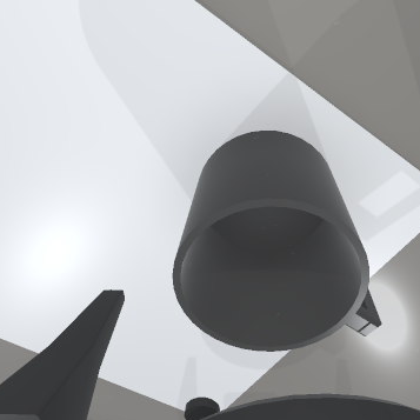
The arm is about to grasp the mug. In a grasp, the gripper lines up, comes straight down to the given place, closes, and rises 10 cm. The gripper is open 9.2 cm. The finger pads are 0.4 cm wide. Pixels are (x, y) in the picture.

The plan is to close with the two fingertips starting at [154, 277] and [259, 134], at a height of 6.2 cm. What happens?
It slips out as the fingers close.
